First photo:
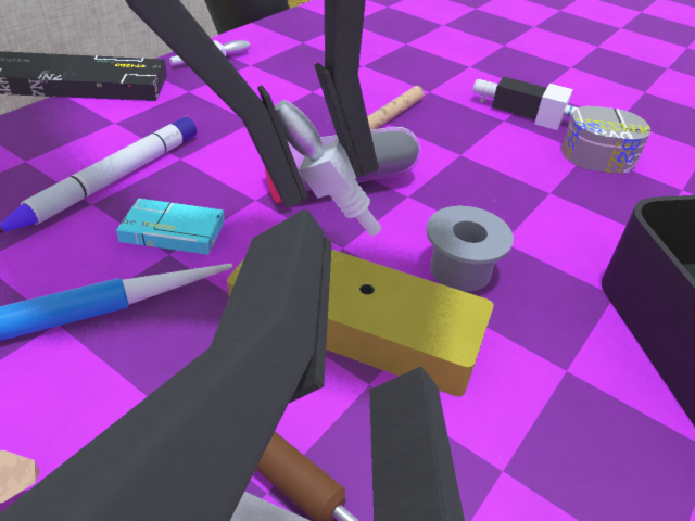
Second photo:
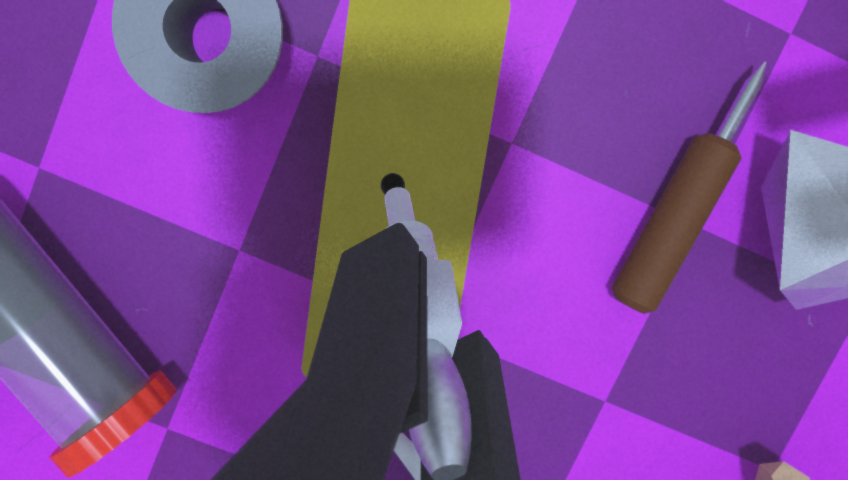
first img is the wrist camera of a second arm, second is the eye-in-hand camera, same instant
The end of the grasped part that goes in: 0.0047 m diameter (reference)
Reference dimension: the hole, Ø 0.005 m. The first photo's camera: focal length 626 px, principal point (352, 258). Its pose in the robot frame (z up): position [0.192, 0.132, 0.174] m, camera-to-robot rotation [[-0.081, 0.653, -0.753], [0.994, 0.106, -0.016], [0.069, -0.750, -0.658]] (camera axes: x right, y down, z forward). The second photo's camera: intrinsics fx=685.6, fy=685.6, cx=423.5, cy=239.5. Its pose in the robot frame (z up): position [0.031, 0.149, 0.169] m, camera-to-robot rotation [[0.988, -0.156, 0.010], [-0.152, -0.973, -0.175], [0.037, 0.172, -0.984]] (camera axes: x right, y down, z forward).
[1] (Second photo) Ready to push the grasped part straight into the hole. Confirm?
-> Not yet. Swing the grasped part's tail end 7 deg to the left and 35 deg toward the top of the picture, pivoting on its leading end. Shift the grasped part 1.0 mm to the left and 0.6 mm toward the bottom of the picture. Then guide it straight in.
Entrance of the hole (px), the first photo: (367, 289)
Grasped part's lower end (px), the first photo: (375, 230)
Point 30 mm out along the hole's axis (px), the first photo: (374, 224)
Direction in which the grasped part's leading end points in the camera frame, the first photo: [0.53, 0.65, 0.55]
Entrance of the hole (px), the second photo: (392, 185)
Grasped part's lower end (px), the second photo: (397, 196)
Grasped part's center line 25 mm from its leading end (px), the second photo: (416, 302)
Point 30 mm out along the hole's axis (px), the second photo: (391, 200)
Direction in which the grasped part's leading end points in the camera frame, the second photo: [-0.15, -0.71, 0.69]
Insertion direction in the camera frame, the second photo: [-0.04, -0.17, 0.98]
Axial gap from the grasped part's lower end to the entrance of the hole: 28.4 mm
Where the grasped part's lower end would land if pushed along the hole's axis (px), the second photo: (397, 182)
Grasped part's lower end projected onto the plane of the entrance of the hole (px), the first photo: (367, 291)
